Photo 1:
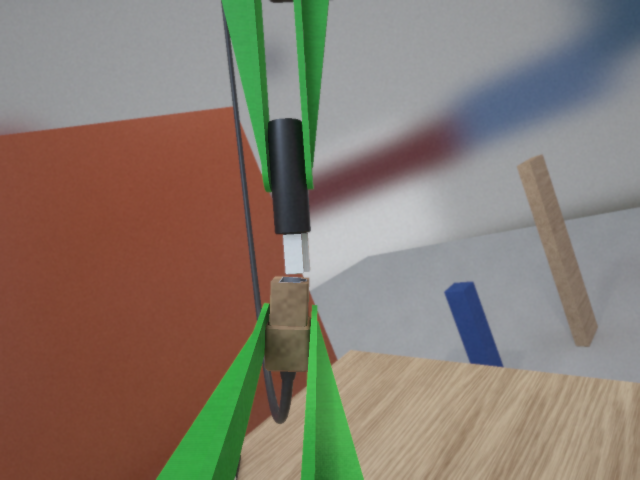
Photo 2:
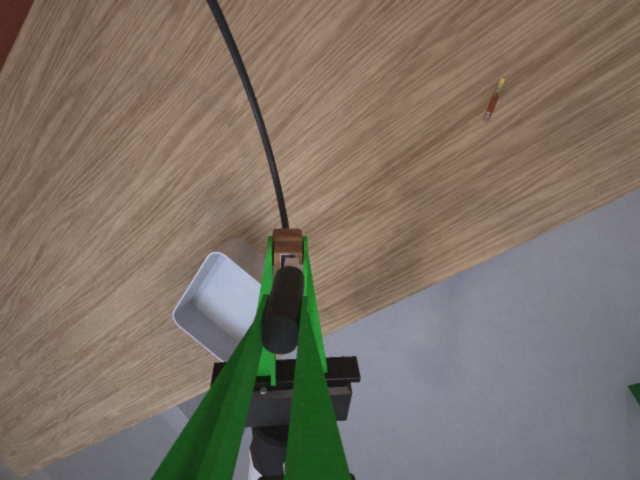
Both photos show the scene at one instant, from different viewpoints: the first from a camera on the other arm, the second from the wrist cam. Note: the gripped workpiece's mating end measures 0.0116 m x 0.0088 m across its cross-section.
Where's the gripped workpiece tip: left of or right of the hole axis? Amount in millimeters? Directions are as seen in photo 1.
1.9 mm right

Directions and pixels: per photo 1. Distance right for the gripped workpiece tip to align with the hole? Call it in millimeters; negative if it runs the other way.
-1.9

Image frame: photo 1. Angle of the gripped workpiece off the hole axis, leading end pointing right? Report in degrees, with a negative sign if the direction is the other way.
6

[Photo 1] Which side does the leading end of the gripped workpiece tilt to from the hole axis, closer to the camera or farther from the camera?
closer

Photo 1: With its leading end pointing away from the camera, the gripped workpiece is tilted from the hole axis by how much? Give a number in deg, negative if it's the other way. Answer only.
-2

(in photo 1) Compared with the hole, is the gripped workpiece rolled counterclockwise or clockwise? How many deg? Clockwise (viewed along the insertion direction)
1 degree clockwise

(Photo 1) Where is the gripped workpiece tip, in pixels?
(296, 272)

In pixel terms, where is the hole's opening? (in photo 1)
(290, 279)

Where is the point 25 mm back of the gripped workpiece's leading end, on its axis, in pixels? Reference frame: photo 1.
(291, 207)

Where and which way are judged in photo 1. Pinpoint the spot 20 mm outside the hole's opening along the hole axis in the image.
(292, 228)

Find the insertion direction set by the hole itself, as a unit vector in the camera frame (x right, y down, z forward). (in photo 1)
[-0.04, 1.00, 0.06]

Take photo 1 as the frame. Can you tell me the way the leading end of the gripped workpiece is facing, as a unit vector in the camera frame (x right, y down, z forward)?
[0.07, 1.00, 0.04]

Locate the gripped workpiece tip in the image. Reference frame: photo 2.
(292, 268)

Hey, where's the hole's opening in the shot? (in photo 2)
(288, 265)

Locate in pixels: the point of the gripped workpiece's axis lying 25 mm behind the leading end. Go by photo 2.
(287, 292)

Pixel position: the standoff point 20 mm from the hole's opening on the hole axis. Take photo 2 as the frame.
(289, 284)

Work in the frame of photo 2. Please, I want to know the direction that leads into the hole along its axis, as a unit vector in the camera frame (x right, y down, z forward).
[-0.11, -0.37, 0.92]

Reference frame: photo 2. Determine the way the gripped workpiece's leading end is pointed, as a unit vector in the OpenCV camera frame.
[-0.01, -0.35, 0.94]

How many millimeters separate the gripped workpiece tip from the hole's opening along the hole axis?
3.1 mm

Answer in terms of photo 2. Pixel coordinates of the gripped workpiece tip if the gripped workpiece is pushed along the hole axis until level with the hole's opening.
(291, 265)

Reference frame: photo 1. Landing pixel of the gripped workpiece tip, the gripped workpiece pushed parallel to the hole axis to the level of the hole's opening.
(295, 279)

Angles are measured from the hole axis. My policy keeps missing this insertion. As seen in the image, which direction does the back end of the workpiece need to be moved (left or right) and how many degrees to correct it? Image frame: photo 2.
Right, 6 degrees

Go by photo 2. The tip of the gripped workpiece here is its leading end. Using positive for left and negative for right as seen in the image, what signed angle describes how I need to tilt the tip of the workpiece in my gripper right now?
6°
